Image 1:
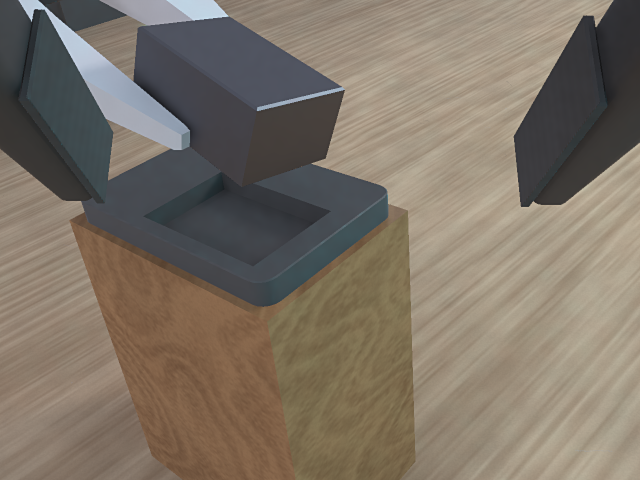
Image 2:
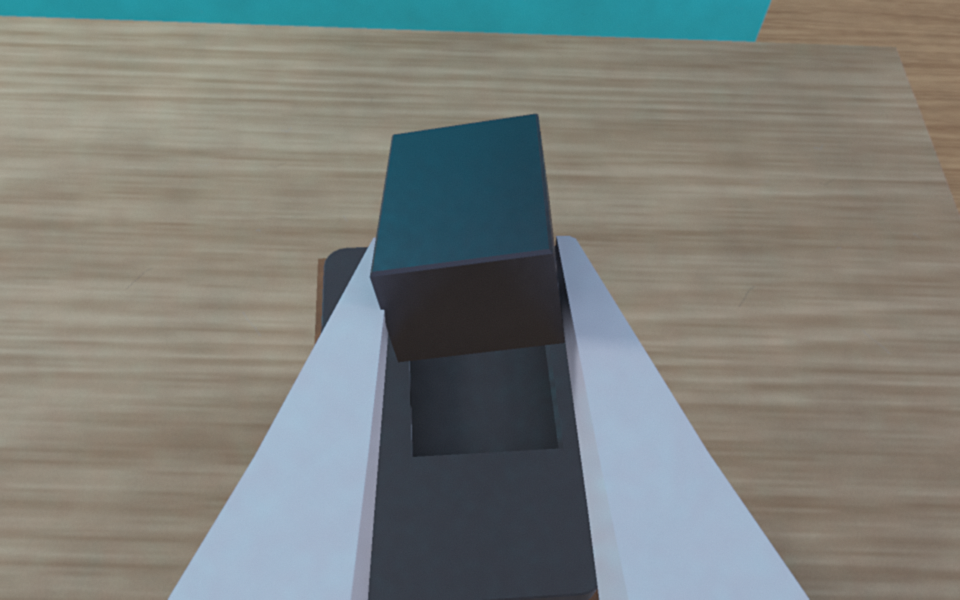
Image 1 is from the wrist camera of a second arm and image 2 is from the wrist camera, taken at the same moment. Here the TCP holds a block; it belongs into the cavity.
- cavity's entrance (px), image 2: (480, 354)
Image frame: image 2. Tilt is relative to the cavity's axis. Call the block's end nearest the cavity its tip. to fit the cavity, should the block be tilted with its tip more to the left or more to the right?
left
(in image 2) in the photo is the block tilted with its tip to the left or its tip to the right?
right
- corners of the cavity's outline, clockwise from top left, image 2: (406, 272), (538, 266), (563, 448), (411, 457)
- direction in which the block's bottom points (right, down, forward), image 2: [0.16, 0.74, 0.66]
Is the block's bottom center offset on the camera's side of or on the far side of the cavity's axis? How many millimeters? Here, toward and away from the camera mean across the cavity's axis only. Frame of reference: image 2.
far side, 3.8 mm
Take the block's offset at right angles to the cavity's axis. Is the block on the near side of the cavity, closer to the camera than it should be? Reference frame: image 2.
No
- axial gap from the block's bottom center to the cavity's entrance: 29.7 mm
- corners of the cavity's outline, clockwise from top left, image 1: (142, 216), (221, 171), (331, 211), (253, 266)
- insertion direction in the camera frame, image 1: [0.10, 0.83, 0.55]
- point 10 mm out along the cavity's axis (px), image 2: (481, 334)
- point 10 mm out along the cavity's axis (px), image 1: (230, 186)
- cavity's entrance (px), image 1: (235, 213)
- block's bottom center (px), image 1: (228, 131)
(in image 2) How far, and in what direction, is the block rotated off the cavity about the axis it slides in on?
3 degrees clockwise
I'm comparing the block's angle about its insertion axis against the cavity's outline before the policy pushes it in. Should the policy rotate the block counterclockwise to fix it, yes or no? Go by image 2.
Yes.
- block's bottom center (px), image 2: (481, 274)
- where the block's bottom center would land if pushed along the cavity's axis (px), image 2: (477, 341)
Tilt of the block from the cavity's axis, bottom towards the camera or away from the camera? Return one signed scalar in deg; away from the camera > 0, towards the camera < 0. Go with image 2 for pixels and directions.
-15
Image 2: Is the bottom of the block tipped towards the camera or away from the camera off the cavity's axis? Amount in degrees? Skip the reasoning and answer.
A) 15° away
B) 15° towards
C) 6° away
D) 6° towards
B
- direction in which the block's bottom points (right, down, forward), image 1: [-0.23, 0.78, 0.58]
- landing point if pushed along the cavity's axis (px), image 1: (244, 216)
